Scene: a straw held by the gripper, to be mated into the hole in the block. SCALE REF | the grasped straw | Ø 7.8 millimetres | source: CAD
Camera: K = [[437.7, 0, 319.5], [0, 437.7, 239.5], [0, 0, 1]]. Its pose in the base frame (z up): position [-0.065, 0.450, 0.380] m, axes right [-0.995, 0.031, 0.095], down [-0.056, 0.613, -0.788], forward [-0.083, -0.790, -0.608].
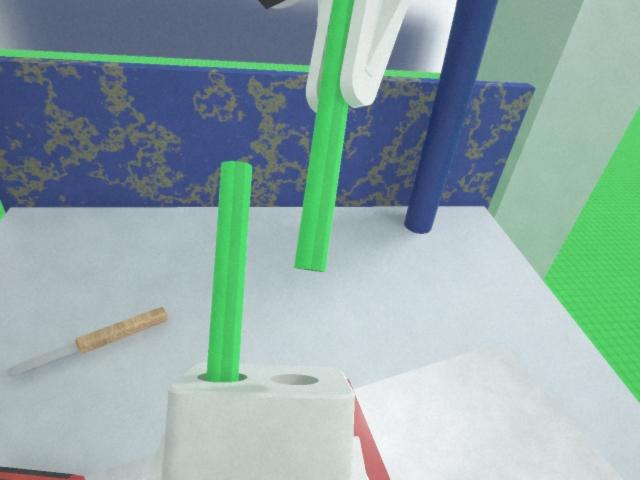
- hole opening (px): (294, 379)
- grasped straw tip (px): (309, 269)
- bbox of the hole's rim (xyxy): [270, 374, 318, 385]
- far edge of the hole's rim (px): (295, 374)
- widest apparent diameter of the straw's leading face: 32 px
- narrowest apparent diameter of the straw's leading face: 1 px
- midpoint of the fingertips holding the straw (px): (336, 106)
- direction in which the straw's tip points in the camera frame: [-0.14, 0.98, -0.11]
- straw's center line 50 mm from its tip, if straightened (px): (319, 75)
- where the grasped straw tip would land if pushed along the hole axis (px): (303, 383)

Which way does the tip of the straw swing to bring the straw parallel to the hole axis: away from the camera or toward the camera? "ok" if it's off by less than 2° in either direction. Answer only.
ok

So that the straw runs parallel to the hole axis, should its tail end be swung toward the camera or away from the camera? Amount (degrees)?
toward, 0.9°

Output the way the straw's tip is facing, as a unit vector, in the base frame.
[0.09, 0.69, -0.72]

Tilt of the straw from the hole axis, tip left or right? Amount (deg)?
left, 5.2°

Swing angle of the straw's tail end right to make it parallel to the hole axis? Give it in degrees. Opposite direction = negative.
-5.2

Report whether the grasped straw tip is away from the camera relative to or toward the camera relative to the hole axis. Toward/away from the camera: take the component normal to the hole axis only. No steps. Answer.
toward

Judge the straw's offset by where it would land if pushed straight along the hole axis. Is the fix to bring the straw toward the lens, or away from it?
Away from the lens, 4.5 mm.

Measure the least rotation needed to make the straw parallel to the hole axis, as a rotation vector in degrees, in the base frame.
[-1, 4, 4]

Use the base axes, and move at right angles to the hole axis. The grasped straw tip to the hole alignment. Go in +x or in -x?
+x
